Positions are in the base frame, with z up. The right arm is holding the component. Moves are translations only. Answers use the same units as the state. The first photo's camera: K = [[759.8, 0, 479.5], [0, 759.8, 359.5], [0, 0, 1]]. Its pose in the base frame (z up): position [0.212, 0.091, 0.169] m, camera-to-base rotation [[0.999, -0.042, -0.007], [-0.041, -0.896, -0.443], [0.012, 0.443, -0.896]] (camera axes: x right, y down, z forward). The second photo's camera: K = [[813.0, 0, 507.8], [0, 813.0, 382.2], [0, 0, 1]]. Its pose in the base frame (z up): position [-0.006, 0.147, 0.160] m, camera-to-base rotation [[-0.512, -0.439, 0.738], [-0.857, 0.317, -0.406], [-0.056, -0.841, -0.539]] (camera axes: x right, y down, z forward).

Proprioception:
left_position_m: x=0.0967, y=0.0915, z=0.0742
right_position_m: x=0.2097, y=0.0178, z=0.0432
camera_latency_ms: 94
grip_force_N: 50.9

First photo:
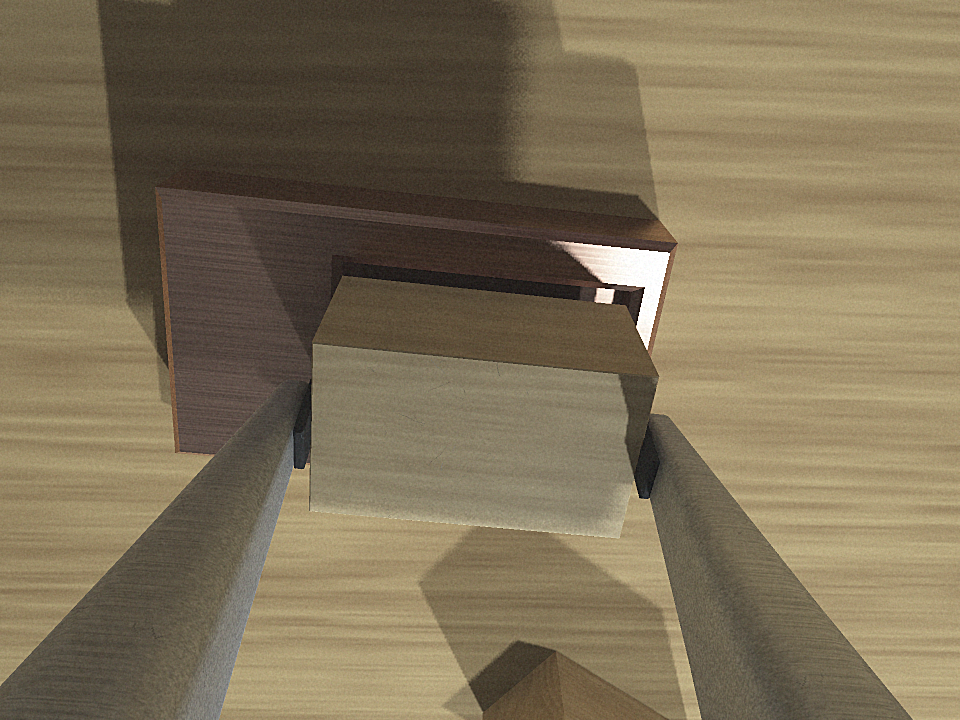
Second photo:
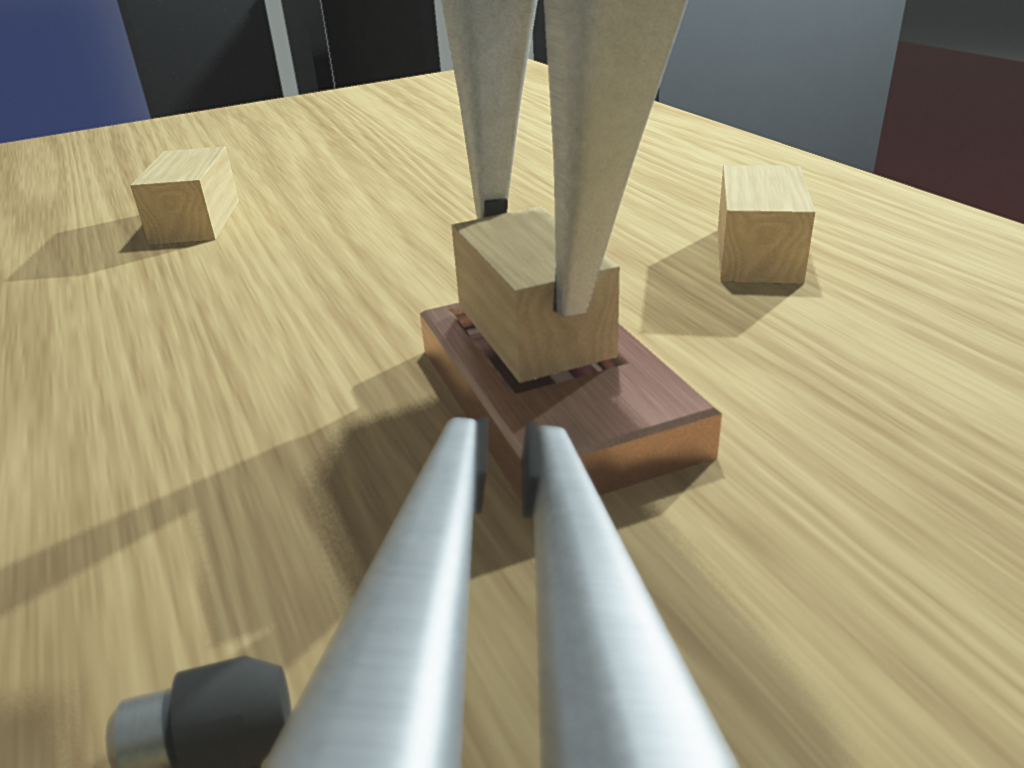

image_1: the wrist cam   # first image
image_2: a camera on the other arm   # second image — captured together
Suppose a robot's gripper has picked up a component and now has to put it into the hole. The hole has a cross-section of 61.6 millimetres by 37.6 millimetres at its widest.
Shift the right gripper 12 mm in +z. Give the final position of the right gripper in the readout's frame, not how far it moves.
x=0.2097, y=0.0178, z=0.0552
